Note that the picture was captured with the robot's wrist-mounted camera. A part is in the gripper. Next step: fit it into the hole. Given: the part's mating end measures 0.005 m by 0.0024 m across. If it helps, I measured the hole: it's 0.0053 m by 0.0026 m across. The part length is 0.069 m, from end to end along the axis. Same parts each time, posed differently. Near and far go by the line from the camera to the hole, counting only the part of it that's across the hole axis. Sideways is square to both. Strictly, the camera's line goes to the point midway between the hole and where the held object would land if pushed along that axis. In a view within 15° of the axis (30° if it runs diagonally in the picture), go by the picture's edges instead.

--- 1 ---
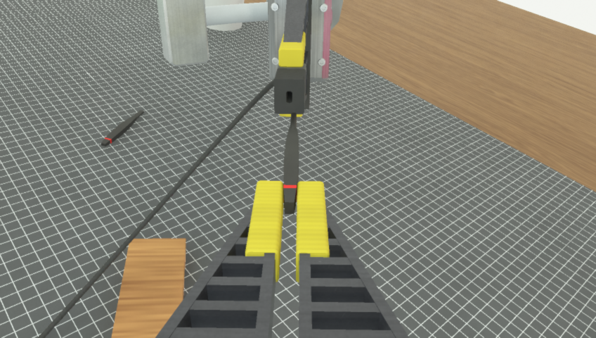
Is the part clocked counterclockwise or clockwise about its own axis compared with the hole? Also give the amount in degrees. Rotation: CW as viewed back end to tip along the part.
0°

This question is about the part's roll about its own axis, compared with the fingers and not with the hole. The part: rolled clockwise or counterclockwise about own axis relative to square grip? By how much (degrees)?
0°

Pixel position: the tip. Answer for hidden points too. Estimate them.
(293, 117)

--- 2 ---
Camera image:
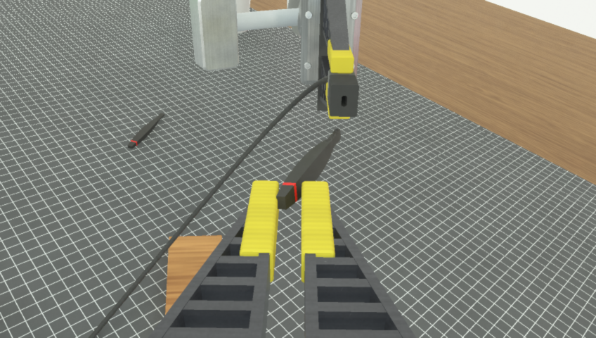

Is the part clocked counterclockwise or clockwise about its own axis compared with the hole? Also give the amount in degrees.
7° counterclockwise

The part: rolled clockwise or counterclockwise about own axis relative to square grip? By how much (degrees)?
6° counterclockwise

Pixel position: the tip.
(338, 134)

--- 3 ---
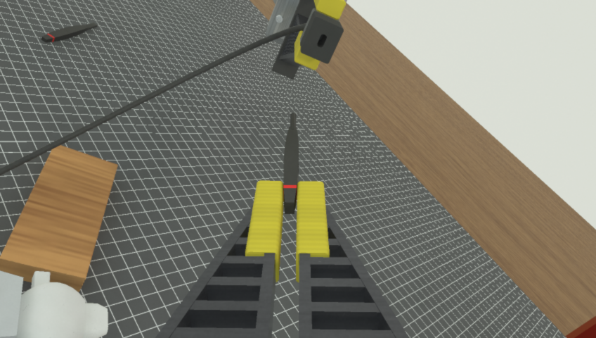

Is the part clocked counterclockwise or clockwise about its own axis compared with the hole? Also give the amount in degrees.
23° counterclockwise

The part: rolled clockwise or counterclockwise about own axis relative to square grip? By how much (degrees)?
0°

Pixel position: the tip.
(293, 117)

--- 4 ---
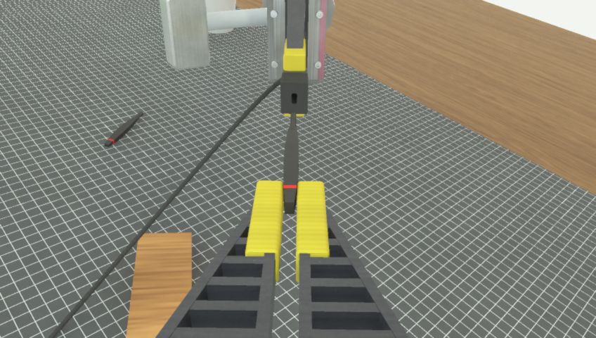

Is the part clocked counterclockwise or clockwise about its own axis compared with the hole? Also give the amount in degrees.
0°

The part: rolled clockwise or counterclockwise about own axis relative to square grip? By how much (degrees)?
0°

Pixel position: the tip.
(293, 117)

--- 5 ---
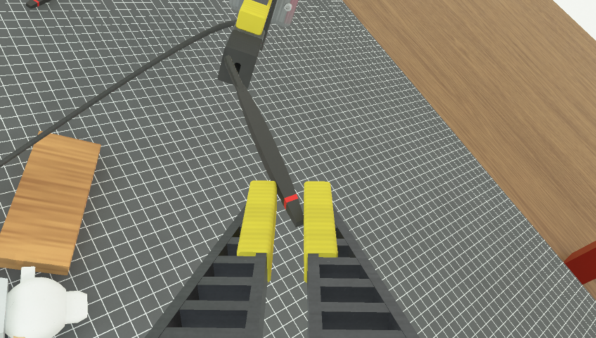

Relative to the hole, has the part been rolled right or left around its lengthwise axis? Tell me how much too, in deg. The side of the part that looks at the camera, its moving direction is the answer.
18° left

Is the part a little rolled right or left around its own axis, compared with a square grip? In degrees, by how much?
3° right

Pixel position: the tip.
(227, 60)

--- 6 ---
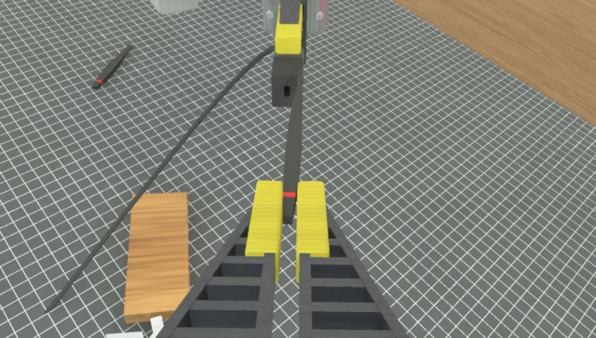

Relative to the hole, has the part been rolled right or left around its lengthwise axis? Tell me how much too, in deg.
0°

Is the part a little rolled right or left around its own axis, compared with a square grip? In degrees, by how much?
0°

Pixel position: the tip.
(300, 74)

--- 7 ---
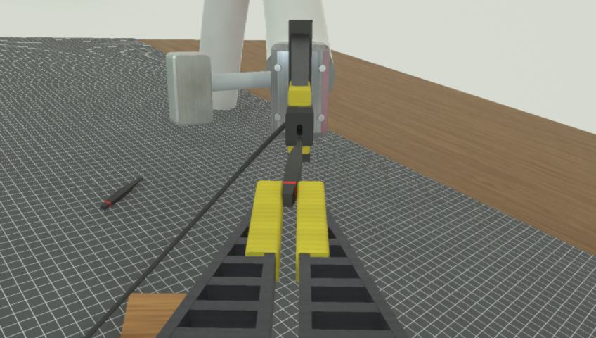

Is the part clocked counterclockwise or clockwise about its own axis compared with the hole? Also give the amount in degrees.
0°

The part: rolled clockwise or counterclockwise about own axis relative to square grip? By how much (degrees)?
0°

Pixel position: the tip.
(300, 142)

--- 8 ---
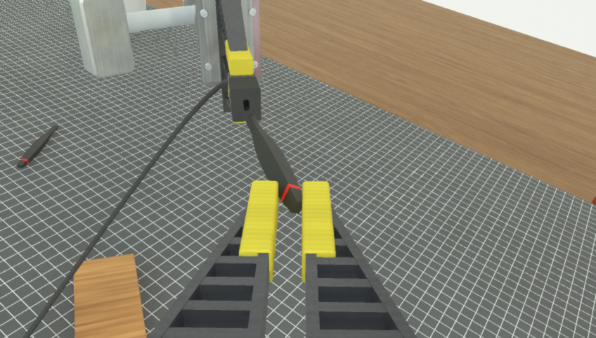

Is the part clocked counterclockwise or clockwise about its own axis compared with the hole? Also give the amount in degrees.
25° clockwise

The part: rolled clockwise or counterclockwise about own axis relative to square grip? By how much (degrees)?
25° clockwise

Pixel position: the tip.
(249, 118)
